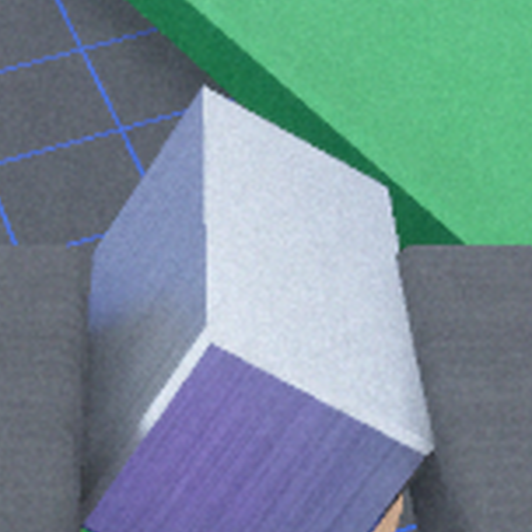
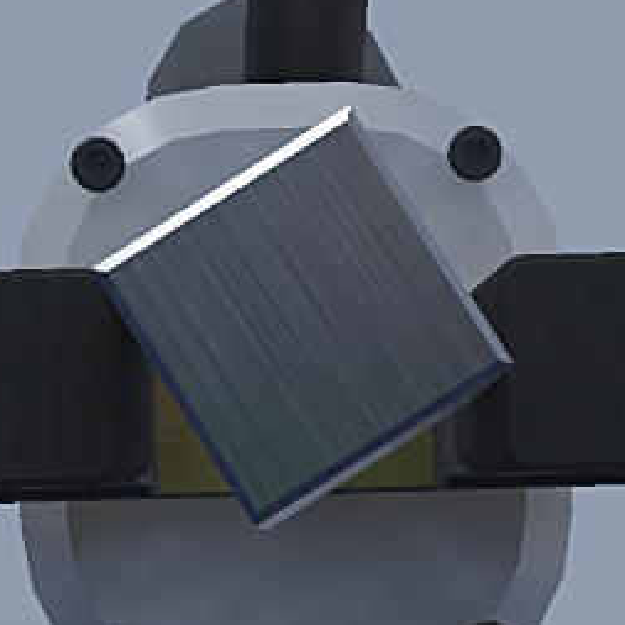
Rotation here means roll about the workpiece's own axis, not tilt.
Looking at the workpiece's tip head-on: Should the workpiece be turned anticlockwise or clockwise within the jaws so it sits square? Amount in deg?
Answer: Clockwise, 31°

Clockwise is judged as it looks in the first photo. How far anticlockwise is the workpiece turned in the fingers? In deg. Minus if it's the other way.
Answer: -31

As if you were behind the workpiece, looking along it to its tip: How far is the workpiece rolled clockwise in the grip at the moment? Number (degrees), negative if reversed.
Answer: +31
